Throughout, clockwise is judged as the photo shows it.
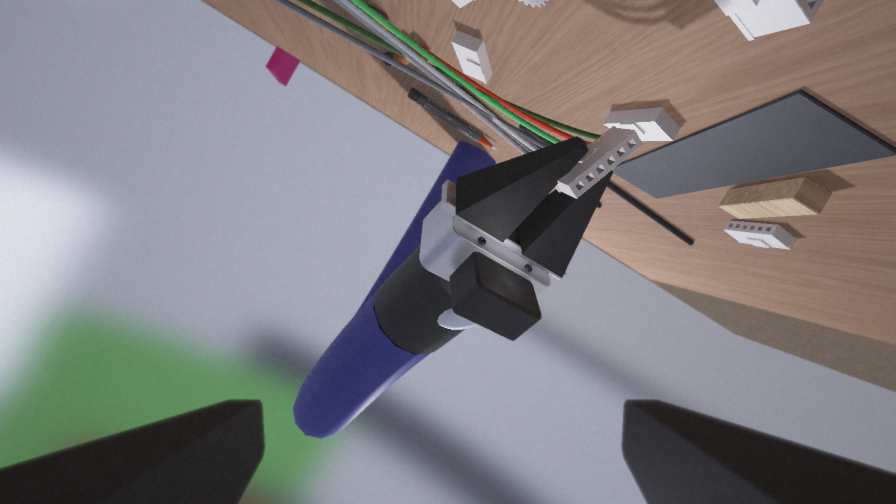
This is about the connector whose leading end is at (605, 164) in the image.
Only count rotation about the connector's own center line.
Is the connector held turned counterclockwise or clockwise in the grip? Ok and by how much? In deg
Clockwise, 18 degrees
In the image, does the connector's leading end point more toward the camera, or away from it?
Toward
